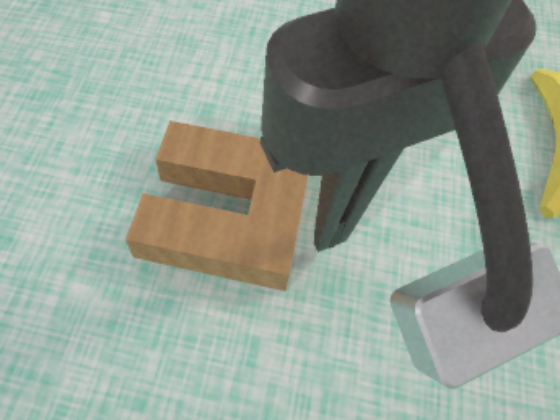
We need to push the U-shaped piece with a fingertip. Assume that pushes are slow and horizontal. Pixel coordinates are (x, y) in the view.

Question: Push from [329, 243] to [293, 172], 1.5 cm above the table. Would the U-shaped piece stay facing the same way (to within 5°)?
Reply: No

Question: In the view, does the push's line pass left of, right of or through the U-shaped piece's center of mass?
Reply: Right of it

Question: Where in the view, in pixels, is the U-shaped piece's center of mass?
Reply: [230, 203]

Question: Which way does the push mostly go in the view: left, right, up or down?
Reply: up
